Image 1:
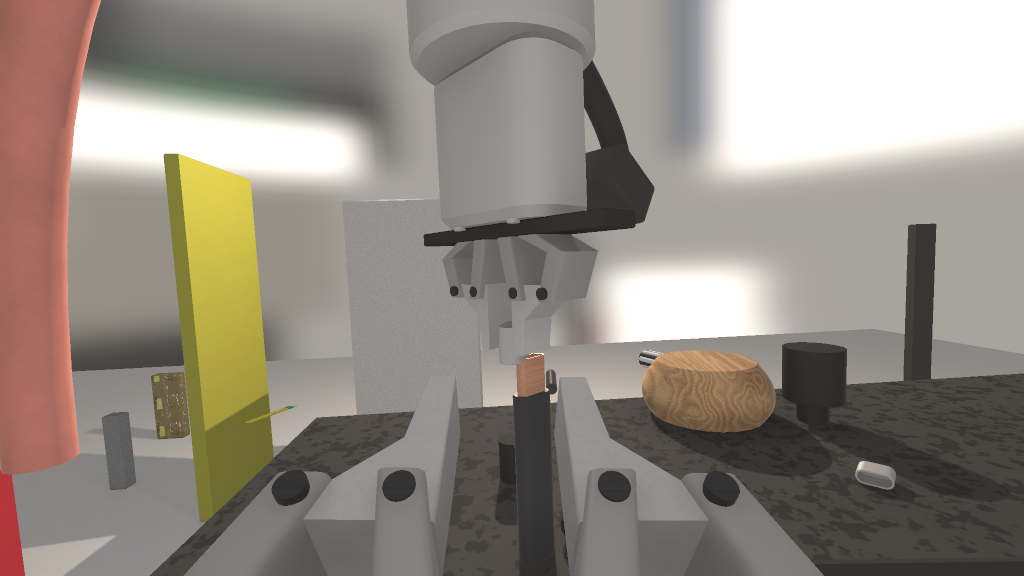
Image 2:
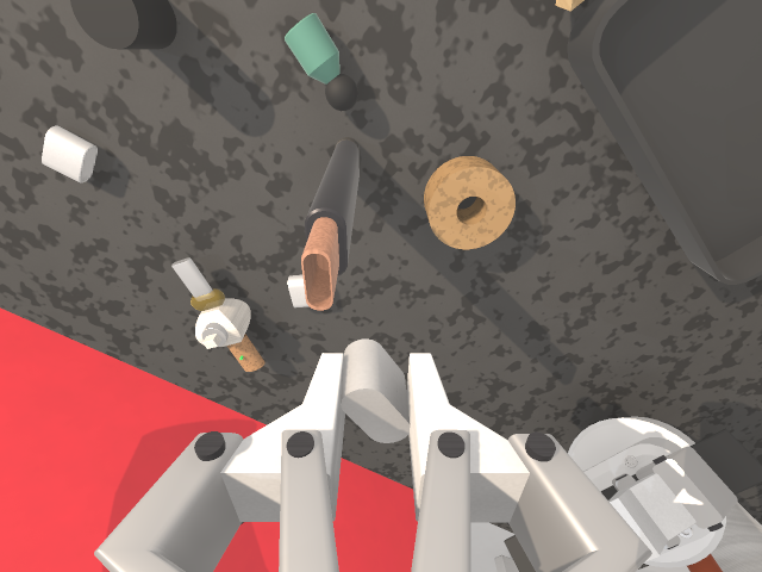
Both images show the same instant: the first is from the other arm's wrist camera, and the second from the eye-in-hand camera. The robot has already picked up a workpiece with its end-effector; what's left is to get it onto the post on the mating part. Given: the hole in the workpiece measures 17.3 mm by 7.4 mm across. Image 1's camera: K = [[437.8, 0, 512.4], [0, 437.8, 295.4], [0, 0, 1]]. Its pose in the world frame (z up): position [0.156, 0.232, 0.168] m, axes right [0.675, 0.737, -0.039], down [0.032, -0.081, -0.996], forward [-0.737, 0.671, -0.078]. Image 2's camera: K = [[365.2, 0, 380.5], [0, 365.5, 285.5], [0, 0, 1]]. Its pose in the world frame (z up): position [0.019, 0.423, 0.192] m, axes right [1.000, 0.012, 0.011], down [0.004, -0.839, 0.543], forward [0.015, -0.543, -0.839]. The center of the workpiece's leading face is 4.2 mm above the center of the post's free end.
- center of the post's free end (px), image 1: (530, 356)
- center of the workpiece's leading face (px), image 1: (514, 359)
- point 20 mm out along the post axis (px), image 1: (528, 315)
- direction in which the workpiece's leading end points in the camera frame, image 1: [0.02, 1.00, 0.10]
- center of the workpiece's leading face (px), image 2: (375, 365)
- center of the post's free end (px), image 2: (317, 281)
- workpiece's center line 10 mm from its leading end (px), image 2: (376, 397)
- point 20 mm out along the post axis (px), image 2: (302, 340)
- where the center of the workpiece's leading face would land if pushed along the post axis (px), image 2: (375, 354)
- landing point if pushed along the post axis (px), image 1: (514, 369)

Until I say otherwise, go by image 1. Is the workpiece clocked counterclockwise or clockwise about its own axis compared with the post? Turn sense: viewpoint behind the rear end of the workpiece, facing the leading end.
counterclockwise

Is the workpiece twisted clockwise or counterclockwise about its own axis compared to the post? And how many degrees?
32 degrees counterclockwise

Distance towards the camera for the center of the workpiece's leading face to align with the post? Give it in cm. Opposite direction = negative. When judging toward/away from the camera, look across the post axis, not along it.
-2.50

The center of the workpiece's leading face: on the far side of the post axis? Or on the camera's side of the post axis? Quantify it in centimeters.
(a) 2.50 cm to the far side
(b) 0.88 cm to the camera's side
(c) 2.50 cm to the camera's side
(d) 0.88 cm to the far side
c

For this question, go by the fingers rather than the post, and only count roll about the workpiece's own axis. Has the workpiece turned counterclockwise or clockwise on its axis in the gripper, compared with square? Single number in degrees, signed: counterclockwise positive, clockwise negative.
32

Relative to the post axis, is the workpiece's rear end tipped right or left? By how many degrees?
1 degree right
